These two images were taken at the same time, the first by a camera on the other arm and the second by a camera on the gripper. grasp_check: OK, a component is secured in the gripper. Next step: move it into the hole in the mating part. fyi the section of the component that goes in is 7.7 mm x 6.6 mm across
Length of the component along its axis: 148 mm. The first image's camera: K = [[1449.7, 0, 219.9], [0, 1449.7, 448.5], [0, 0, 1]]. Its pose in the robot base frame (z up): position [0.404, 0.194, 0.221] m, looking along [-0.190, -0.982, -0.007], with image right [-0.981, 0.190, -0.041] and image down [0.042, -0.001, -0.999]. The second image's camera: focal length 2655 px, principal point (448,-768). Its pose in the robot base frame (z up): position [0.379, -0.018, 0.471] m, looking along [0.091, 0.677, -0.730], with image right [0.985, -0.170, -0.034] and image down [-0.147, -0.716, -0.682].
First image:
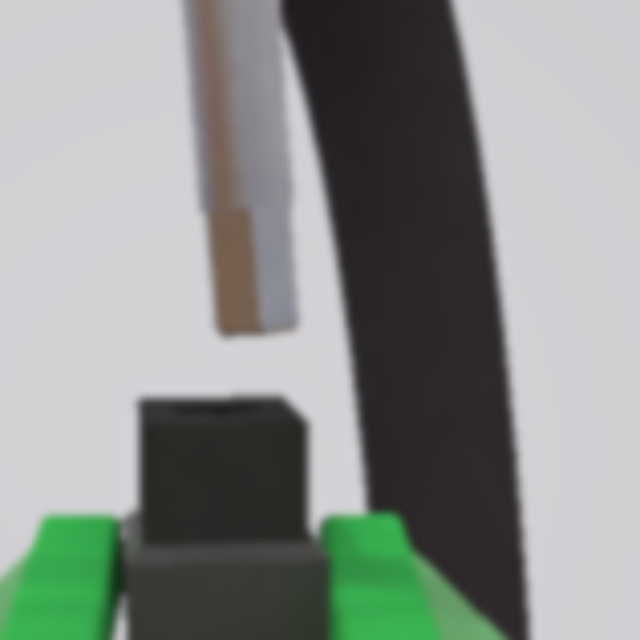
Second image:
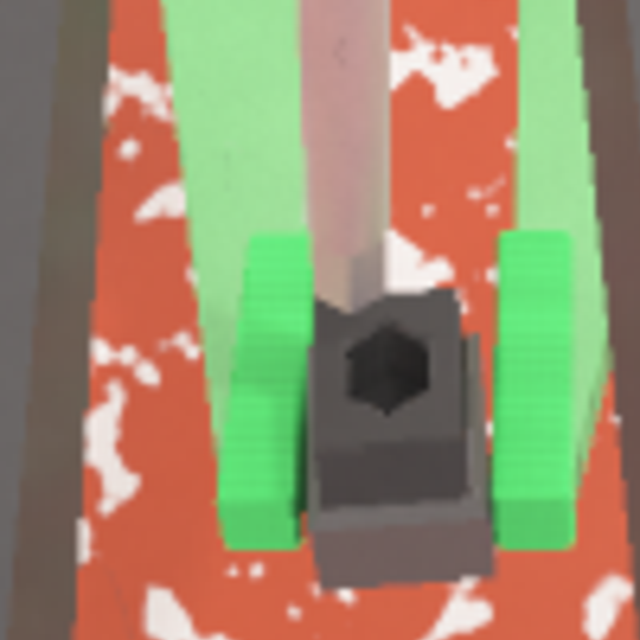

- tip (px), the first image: (256,332)
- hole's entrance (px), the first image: (218,406)
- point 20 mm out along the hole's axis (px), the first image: (215,167)
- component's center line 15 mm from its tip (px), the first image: (241,144)
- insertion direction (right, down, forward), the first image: [0.01, 0.99, 0.17]
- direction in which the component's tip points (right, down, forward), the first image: [0.08, 0.98, 0.17]
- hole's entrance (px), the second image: (387,366)
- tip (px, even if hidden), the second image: (349,278)
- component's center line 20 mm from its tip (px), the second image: (347,150)
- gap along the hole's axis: 6.7 mm
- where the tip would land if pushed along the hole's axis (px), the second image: (355,318)
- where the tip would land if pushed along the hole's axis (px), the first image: (256,414)
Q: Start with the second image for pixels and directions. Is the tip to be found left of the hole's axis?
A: yes
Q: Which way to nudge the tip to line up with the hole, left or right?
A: right
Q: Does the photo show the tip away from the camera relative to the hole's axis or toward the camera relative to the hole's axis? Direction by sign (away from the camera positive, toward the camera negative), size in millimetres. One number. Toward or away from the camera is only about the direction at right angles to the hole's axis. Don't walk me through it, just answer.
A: 5.2
